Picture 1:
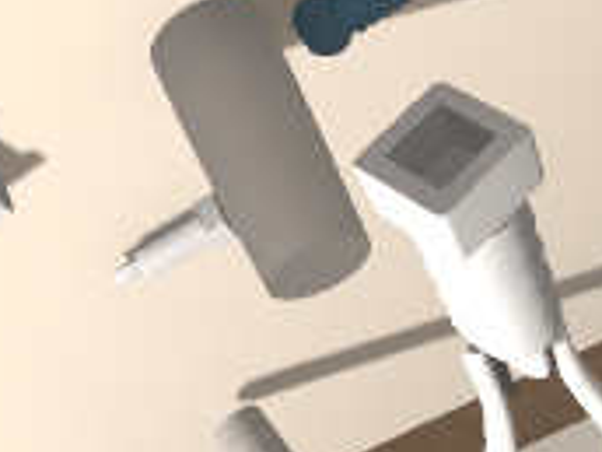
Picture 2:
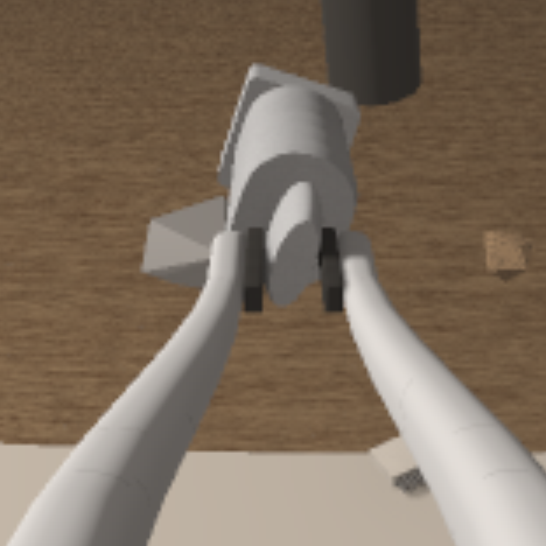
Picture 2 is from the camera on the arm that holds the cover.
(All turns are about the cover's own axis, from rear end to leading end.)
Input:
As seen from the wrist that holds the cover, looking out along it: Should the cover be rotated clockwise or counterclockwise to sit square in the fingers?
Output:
Counterclockwise
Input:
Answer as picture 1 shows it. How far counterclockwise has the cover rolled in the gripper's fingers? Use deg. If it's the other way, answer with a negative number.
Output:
18
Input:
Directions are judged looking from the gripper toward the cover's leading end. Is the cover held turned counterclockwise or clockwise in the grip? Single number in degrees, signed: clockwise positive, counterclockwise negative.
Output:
18
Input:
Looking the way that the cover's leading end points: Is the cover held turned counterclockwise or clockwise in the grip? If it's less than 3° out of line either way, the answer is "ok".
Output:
Clockwise
